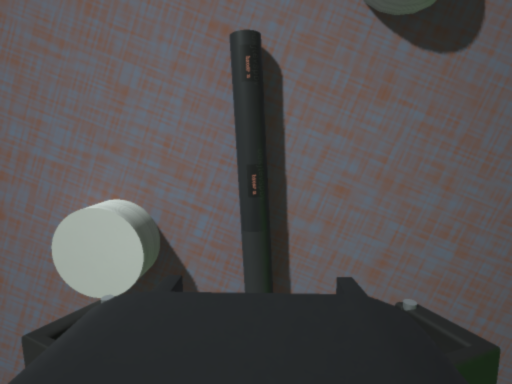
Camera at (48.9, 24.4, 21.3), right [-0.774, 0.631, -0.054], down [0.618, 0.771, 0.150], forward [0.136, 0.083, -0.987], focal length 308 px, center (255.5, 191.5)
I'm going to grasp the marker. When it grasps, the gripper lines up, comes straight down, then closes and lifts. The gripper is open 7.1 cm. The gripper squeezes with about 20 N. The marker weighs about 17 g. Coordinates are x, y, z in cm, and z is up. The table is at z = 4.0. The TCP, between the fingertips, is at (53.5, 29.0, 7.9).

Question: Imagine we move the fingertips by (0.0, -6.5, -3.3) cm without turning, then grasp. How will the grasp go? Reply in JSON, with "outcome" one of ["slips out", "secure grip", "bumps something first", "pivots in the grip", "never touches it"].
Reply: {"outcome": "bumps something first"}

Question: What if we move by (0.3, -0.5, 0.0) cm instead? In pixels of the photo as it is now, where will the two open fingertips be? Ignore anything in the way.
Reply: (170, 281) and (324, 282)

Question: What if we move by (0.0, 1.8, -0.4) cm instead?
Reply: (209, 308) and (357, 310)

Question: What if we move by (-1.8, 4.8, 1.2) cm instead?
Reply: (277, 355) and (446, 359)

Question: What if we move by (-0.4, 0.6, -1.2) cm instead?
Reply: (203, 279) and (345, 280)

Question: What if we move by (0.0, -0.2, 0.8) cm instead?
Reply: (174, 289) and (336, 291)

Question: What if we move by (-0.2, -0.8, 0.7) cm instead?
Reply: (169, 275) and (331, 277)
